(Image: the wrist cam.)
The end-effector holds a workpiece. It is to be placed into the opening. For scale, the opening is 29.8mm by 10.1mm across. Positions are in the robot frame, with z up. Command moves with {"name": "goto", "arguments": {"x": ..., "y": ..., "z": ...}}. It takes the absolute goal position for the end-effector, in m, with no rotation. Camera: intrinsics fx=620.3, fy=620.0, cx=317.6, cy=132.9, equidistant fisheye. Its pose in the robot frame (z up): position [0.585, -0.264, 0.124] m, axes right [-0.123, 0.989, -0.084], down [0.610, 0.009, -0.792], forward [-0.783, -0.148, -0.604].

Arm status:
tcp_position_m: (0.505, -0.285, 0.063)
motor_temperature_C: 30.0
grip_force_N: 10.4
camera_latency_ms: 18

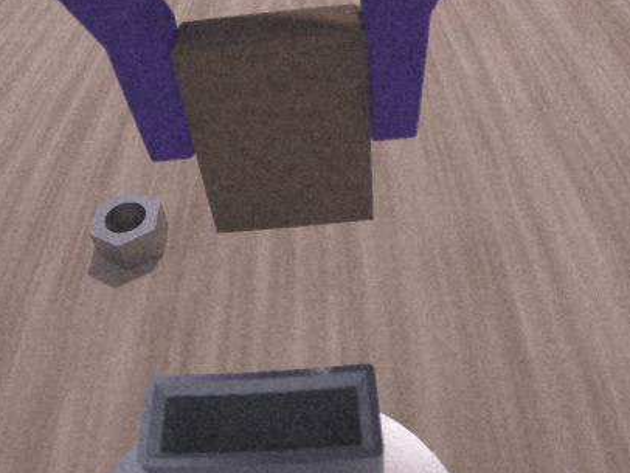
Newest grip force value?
10.4 N
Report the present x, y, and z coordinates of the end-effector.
(0.505, -0.285, 0.063)
